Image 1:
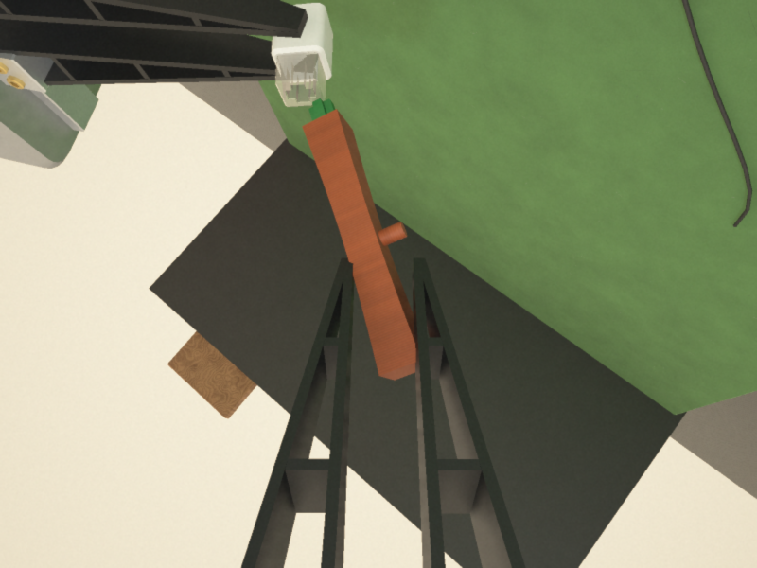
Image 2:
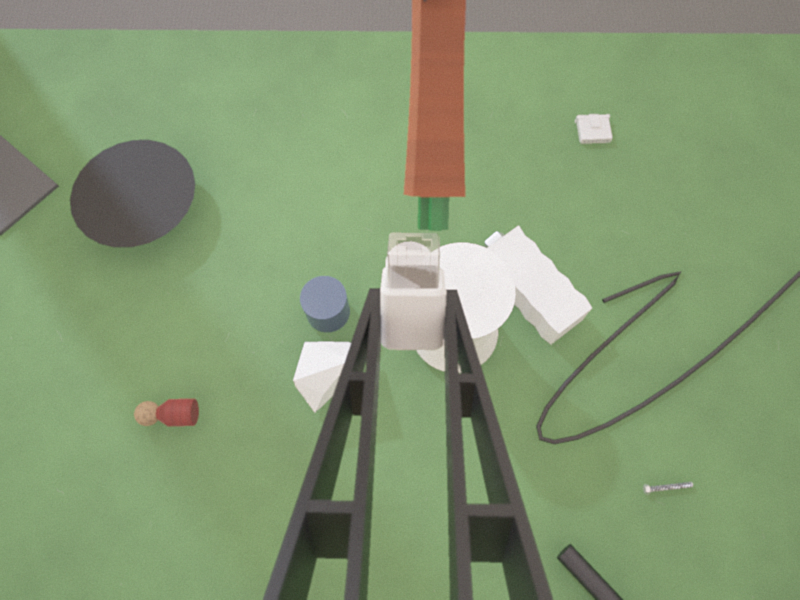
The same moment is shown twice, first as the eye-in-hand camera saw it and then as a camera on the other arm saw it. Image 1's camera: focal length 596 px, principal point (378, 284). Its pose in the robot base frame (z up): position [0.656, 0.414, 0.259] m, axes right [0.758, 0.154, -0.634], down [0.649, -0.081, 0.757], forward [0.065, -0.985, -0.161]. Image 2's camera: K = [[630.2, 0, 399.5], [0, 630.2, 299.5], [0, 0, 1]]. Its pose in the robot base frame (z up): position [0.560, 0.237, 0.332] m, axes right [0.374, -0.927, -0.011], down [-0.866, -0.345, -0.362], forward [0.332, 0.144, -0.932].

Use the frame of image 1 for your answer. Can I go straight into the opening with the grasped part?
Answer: No. Swing the grasped part's back end 17 deg to the left and 4 deg away from the viewer, pivoting on its tip. Turn it 12 deg clockwise, as seen from its back end. Move the grasped part 5.5 mm to the left and 2.8 mm toward the viewer. Then push it straight in.
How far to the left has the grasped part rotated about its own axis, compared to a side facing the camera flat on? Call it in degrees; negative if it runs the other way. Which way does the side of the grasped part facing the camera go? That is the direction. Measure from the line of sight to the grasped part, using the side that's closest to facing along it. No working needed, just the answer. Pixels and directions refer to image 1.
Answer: 13
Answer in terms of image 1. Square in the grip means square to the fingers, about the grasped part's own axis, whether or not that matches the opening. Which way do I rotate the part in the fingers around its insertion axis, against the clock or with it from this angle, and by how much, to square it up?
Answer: With the clock, 19°
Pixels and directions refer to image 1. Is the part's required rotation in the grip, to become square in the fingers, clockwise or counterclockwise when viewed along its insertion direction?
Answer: Clockwise
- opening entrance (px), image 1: (300, 94)
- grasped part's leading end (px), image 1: (320, 105)
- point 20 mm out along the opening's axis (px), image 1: (297, 160)
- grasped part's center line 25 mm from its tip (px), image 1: (346, 183)
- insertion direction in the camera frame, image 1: [0.00, -0.95, 0.31]
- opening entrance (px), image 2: (414, 242)
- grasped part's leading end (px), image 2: (432, 229)
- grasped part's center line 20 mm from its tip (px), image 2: (435, 137)
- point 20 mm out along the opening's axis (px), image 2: (415, 151)
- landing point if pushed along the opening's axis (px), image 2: (432, 234)
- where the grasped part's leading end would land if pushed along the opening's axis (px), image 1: (320, 102)
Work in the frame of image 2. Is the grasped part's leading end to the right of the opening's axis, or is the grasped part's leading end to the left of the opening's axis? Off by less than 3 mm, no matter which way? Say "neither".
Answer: right
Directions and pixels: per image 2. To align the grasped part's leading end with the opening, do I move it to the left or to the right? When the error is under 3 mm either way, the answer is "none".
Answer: left
